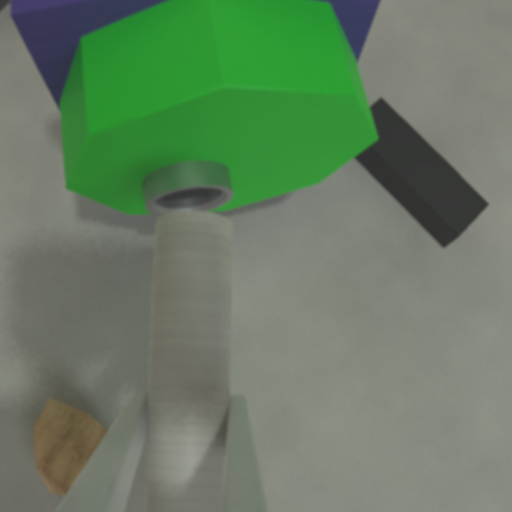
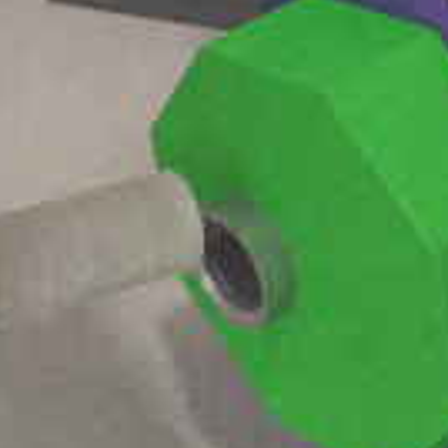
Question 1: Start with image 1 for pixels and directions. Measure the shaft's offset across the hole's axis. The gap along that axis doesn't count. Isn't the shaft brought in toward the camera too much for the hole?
Yes

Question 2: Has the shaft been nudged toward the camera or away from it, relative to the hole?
Toward it

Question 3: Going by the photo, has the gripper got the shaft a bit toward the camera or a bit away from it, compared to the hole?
A bit toward the camera, 19 mm.

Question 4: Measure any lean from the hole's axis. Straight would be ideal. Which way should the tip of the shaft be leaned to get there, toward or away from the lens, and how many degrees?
Toward the lens, 3°

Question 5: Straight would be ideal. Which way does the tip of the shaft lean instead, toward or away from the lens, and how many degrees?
Away from the lens, 3°

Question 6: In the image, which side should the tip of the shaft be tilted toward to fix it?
Left

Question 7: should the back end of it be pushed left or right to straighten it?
right

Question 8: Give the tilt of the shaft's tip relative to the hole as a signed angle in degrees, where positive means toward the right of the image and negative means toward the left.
+11°
